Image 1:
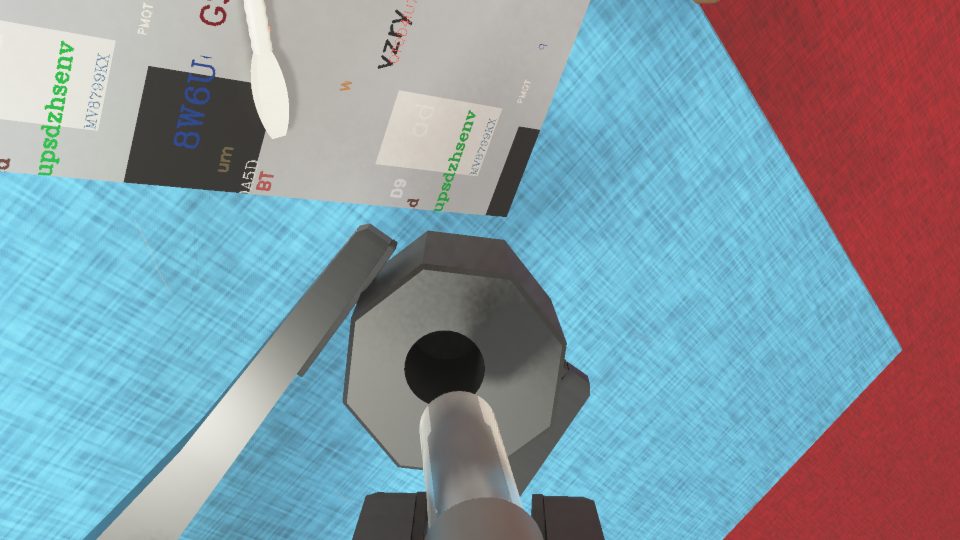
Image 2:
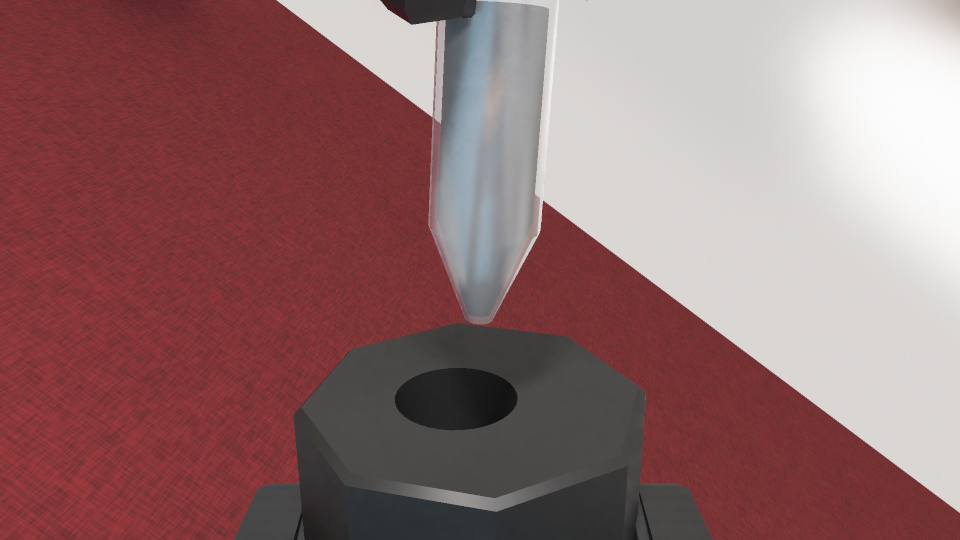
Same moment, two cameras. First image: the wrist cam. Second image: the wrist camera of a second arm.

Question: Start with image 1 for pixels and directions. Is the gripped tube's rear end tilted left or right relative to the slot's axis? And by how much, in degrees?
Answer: Right, 4.4 degrees

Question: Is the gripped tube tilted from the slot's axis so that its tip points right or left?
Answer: Left

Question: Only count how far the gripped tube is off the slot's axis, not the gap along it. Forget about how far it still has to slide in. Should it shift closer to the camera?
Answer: Yes

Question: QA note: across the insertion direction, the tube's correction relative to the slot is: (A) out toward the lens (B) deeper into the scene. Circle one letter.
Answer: A

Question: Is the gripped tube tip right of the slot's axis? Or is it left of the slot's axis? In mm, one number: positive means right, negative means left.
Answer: +2

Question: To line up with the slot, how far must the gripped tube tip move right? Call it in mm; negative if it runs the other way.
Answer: -2

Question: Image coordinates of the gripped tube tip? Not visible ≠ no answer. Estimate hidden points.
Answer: [453, 403]

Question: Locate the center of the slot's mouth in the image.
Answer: [444, 369]

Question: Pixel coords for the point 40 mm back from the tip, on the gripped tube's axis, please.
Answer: [475, 516]

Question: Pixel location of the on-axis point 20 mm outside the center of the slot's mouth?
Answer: [442, 410]

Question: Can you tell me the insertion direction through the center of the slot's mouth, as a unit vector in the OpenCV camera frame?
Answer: [-0.01, -0.22, 0.98]

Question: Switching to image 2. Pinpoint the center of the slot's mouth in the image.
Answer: [456, 397]

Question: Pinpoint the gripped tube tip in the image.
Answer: [478, 319]

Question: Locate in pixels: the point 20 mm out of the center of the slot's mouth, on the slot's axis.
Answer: [453, 235]

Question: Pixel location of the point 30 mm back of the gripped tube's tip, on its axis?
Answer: [495, 43]

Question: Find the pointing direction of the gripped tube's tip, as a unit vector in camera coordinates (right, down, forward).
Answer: [-0.05, 0.94, 0.34]

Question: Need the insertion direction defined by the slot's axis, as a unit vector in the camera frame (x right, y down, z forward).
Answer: [0.01, 0.92, 0.38]

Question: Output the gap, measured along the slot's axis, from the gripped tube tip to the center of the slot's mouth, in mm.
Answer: 10 mm

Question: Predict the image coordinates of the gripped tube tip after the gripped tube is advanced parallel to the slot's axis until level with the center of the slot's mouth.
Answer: [479, 401]

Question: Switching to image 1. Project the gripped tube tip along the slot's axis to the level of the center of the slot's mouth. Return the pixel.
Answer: [453, 381]
